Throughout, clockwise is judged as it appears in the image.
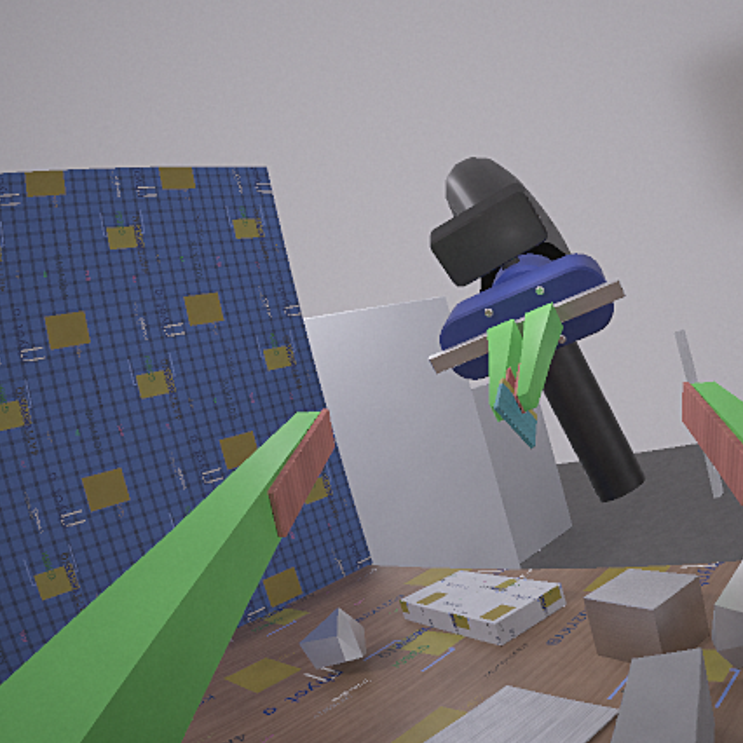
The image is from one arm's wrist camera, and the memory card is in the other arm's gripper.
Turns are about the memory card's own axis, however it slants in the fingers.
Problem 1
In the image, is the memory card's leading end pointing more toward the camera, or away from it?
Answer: Toward
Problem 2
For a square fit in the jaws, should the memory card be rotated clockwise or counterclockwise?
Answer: Clockwise
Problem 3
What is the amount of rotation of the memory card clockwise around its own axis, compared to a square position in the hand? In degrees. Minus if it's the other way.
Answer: -16
